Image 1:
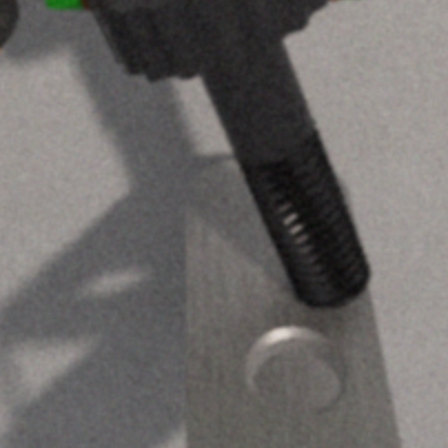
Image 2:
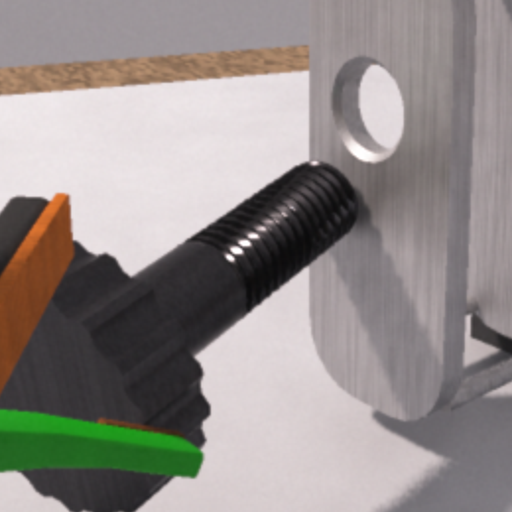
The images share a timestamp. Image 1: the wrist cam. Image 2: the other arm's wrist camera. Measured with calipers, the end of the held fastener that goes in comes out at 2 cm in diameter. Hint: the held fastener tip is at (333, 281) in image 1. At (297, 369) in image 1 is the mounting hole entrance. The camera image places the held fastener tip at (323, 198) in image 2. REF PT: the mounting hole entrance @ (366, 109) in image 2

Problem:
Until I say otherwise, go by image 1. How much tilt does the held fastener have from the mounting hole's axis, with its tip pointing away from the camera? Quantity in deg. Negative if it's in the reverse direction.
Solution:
-4
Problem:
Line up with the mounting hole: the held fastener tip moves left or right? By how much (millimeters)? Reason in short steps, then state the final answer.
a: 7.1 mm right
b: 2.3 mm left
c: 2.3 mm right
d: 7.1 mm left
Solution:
Tip at (333, 281), mounting hole at (297, 369)
Gap along the axis ≈ 3.3 mm
Pushed straight in, it lands at (332, 290)
Its miss has a component of 30.3 px right
Scale that way ≈ 4.27 px/mm
Offset = 30.3 / 4.27 = 7.1 mm
Answer: d
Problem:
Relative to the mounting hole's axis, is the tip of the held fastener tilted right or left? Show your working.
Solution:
Tip at (333, 281)
50 mm back along its center line: (266, 120)
If it were straight, that would be at (345, 125)
The difference has a component of 79.5 px left
At about 4.68 px/mm, that's 79.5 / 4.68 = 17.0 mm
Its tail end leans asin(17.0 / 50) = 20° that way, so its tip points right
Answer: right
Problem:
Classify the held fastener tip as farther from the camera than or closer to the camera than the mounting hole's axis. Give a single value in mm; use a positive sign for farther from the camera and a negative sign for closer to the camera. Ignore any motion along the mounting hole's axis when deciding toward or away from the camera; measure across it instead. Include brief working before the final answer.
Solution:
Image 1: tip at (333, 281), mounting hole at (297, 369)
Image 2: tip at (323, 198), mounting hole at (366, 109)
Let g be the gap along the axis, d the offset away from image 1's camera, and s the offset to the right in image 1
s ≈ 7.1 mm
In image 1 it looks 21.4 mm out along the axis: 0.58 g + 0.82 d - 0.02 s = 21.4
In image 2 it looks 18.2 mm across the axis (down is positive): 0.89 d - 0.46 s = 18.2
Solving: g = 3.0 mm, d = 24.1 mm
Answer: 24.1
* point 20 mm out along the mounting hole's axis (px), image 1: (299, 313)
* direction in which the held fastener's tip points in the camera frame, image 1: [0.37, 0.81, 0.46]
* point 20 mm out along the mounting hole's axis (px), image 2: (295, 123)
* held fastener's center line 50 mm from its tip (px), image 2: (193, 294)
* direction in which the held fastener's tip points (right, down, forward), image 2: [0.50, -0.25, 0.83]
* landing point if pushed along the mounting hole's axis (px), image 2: (334, 195)
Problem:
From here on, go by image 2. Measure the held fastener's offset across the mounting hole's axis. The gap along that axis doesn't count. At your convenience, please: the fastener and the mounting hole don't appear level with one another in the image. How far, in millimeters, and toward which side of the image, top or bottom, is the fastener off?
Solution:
Toward the bottom, 17.3 mm
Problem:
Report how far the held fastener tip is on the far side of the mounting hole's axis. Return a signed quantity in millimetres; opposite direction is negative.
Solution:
18.2
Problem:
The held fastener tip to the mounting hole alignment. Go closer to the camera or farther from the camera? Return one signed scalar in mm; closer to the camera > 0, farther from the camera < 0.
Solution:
18.2
